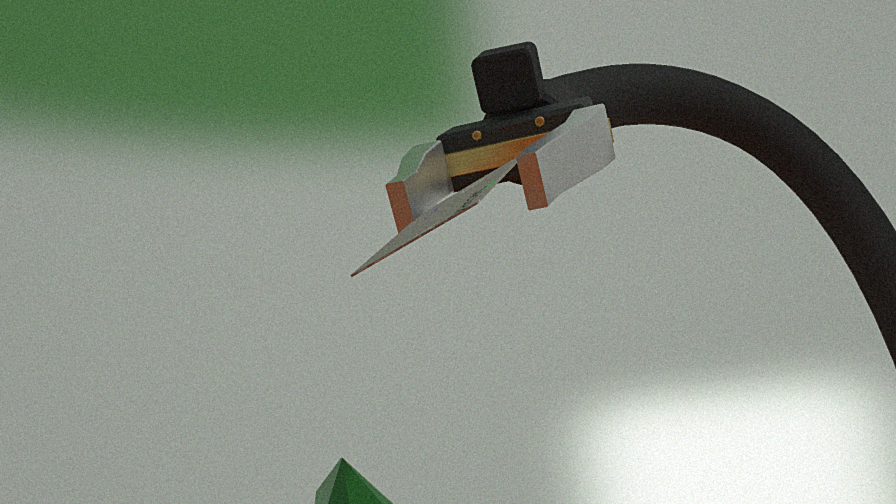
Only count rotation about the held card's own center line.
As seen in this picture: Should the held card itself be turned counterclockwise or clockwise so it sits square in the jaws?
Clockwise
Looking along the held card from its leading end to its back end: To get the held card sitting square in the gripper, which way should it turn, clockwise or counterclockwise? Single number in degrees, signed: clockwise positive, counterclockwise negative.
18
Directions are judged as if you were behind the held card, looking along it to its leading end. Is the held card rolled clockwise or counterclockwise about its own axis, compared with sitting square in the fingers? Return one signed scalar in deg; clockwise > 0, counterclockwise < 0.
18
